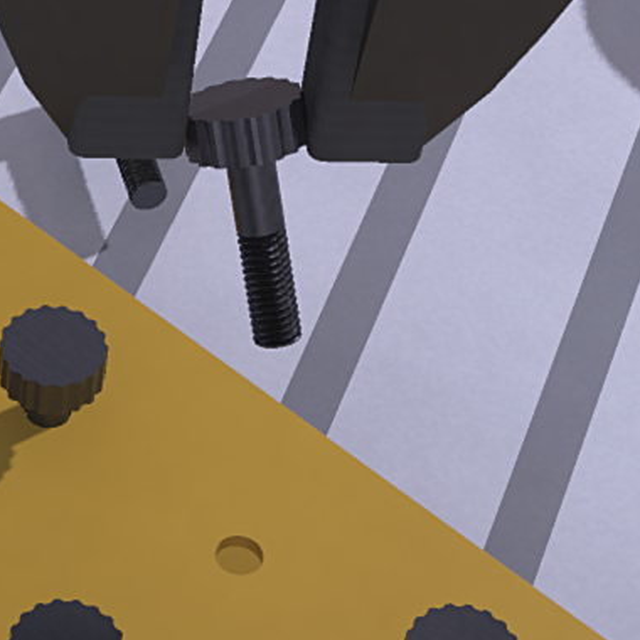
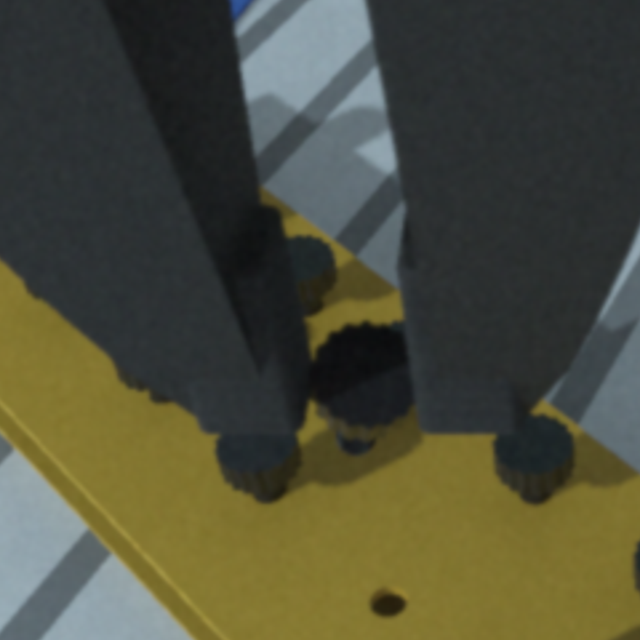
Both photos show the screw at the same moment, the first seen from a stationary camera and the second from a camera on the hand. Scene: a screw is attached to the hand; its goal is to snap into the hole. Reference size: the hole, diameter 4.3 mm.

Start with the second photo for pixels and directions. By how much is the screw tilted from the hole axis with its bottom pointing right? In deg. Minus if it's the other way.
-5.4
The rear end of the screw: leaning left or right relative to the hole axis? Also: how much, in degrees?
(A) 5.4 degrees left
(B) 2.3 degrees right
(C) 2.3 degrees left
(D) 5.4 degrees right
D
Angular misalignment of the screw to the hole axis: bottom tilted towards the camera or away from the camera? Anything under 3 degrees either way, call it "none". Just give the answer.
Away
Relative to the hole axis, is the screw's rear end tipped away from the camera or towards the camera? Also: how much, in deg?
Towards, 28.0 degrees
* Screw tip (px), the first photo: [278, 338]
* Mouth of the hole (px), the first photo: [239, 555]
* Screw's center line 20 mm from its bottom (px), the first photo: [241, 101]
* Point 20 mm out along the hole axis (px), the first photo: [265, 406]
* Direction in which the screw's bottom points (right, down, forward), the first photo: [0.18, 0.89, 0.42]
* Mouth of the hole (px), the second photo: [388, 601]
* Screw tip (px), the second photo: [356, 436]
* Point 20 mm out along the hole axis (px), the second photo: [366, 490]
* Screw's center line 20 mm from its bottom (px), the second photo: [367, 375]
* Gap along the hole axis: 28 mm
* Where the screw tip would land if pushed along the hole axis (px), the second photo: [388, 602]
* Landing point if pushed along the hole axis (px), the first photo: [239, 554]
